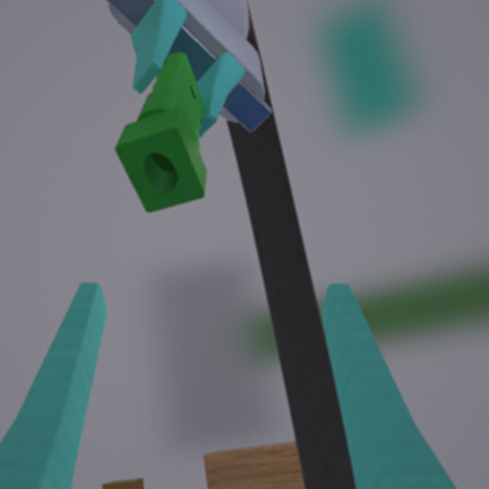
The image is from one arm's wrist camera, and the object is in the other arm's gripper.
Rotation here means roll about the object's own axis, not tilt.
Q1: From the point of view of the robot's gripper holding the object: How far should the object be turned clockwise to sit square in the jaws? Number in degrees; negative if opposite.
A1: 28.5
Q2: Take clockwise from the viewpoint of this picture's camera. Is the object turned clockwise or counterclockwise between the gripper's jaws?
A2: Clockwise
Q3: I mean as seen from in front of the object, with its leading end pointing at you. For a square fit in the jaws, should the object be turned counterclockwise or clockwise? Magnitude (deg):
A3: Counterclockwise, 28.5 deg
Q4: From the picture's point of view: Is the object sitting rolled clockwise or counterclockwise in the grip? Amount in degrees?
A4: Clockwise, 28.5 deg
